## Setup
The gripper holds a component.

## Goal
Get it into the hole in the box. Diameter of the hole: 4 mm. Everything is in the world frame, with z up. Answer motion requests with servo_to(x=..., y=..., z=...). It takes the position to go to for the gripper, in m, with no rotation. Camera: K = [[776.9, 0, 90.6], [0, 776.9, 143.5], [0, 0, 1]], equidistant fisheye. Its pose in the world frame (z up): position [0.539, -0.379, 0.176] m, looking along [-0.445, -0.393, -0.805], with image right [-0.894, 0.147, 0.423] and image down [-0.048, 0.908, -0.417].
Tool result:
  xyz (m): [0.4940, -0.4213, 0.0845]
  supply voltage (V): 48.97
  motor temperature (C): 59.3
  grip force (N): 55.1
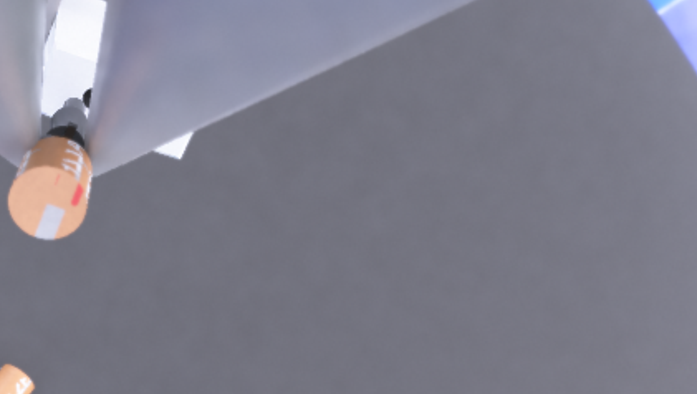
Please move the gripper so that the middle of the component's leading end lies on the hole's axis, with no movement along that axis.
servo_to(x=0.4910, y=-0.4210, z=0.0861)
